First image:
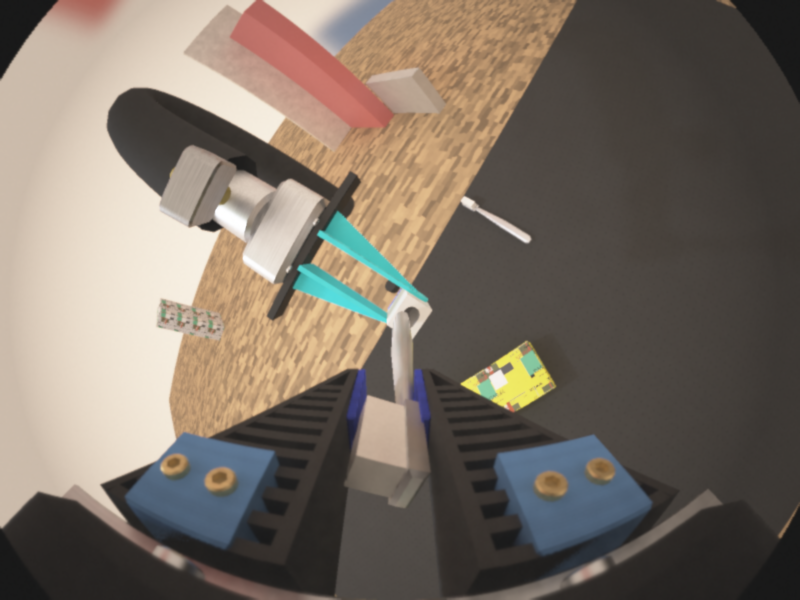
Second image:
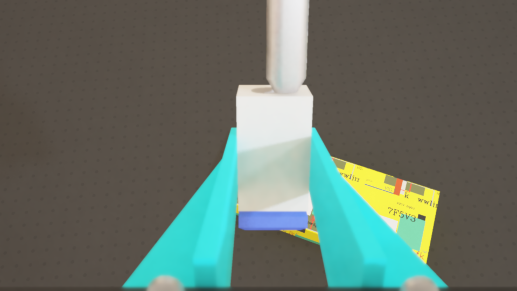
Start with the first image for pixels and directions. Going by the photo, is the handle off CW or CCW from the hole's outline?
It's off 14° CCW.

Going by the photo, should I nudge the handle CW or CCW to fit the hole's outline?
Nudge it 14° CW.

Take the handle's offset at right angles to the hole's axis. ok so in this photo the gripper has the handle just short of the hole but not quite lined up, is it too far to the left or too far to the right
too far to the left

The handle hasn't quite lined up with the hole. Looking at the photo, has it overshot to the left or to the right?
It has overshot to the left.

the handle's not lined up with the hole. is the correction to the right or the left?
to the right

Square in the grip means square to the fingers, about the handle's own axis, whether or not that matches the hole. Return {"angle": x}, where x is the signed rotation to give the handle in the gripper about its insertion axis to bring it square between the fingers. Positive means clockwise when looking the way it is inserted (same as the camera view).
{"angle": -19}

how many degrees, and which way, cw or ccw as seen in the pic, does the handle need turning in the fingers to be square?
19° ccw

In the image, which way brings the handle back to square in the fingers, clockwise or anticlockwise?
anticlockwise
